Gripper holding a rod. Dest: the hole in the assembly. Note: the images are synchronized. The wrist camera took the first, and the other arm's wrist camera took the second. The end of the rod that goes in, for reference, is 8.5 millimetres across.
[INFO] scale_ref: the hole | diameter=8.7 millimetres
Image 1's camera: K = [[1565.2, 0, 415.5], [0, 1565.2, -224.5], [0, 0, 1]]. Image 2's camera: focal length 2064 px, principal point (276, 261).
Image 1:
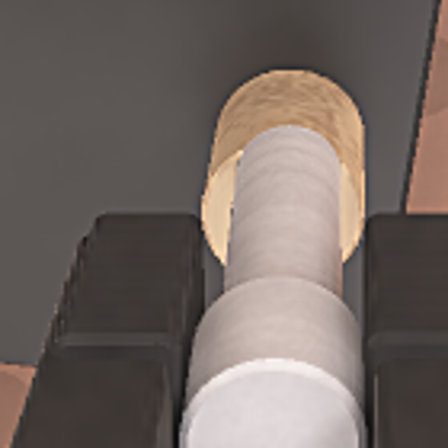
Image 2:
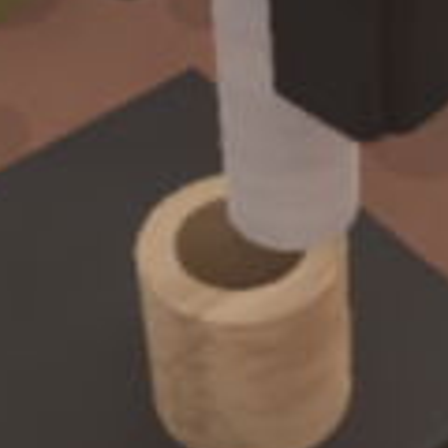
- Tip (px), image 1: (288, 173)
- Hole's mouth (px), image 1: (283, 216)
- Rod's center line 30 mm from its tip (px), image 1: (275, 396)
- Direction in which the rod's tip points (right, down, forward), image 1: [-0.05, -0.22, 0.97]
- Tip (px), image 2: (292, 202)
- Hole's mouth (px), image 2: (241, 241)
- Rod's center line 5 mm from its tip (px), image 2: (290, 146)
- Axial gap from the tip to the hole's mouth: 0.7 mm
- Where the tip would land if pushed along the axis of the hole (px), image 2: (292, 210)
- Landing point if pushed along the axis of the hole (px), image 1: (289, 169)
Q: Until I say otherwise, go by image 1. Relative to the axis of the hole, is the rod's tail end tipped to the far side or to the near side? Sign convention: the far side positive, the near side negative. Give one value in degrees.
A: -0.2
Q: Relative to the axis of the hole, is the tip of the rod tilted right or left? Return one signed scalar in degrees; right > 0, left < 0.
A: -0.8
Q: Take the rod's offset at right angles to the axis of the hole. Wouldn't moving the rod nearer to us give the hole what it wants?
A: No
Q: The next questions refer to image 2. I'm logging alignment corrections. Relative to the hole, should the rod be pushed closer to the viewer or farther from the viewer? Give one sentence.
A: It should be pushed closer to the viewer.
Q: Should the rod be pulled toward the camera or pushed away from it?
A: pulled
